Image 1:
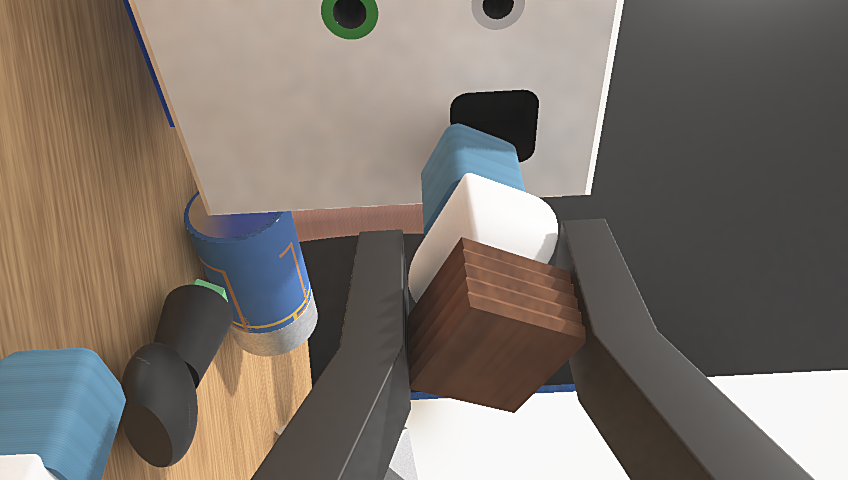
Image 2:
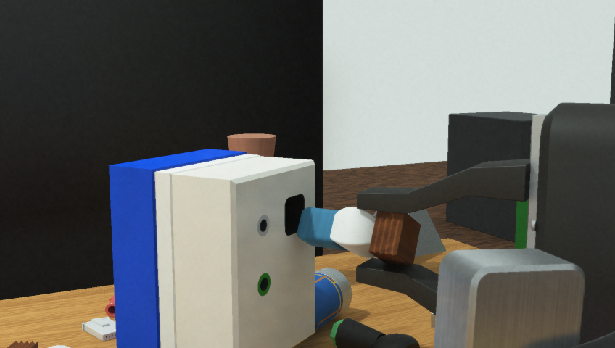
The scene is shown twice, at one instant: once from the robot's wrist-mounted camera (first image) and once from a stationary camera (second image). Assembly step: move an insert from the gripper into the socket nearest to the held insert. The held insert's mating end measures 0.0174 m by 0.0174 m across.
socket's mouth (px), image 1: [493, 129]
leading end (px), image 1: [466, 157]
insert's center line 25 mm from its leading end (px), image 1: [476, 231]
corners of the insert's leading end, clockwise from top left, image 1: [452, 120], [511, 143], [480, 190], [423, 170]
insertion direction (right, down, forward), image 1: [-0.03, -0.69, 0.72]
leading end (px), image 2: [306, 226]
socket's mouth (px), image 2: [294, 214]
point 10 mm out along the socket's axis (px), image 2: [311, 216]
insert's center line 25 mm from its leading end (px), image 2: [349, 231]
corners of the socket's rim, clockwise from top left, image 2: [284, 198], [304, 192], [304, 229], [284, 237]
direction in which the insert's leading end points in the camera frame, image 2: [-0.86, -0.07, 0.50]
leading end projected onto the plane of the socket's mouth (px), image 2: [299, 225]
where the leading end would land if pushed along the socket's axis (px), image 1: [465, 146]
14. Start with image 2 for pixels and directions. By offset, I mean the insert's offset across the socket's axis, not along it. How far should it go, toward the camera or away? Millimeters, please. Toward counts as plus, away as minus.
+5.8 mm
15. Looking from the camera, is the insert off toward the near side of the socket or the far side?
Far side
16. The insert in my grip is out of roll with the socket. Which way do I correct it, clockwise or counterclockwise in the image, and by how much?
Counterclockwise, by 27°.
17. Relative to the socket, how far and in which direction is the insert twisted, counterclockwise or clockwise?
It's twisted 27° clockwise.
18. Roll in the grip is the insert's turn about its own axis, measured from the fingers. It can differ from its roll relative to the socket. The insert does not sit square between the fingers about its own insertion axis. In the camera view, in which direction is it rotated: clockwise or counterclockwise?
Clockwise
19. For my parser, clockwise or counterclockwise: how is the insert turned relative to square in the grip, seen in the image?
clockwise
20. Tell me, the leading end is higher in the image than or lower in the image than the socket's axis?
lower
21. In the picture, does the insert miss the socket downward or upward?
It misses downward in the picture.
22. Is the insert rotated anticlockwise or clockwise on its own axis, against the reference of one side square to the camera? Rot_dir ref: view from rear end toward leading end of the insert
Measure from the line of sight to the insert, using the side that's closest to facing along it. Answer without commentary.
clockwise
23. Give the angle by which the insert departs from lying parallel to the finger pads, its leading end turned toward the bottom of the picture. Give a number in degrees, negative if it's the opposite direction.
0
